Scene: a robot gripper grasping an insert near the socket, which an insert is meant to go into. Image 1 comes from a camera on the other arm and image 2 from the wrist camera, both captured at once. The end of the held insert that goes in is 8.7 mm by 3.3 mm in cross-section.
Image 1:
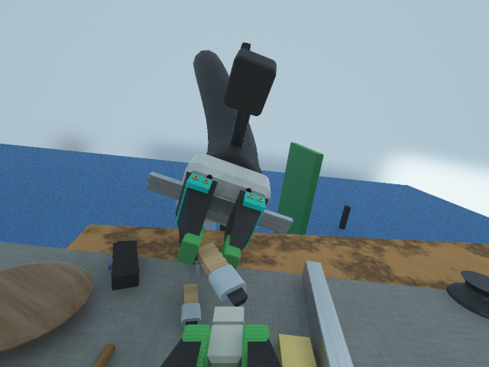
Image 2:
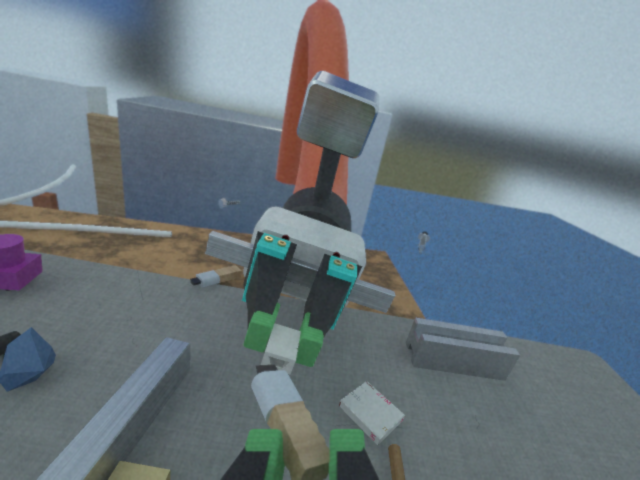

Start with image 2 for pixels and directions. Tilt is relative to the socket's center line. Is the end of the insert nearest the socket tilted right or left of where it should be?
left
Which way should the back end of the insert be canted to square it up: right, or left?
It should be canted left.
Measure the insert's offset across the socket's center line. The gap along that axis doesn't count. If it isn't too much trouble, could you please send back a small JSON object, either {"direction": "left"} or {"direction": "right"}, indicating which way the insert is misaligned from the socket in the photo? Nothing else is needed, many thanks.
{"direction": "left"}
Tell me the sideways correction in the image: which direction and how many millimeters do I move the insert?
Right, 5.0 mm
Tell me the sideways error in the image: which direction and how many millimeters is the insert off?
Left, 5.0 mm
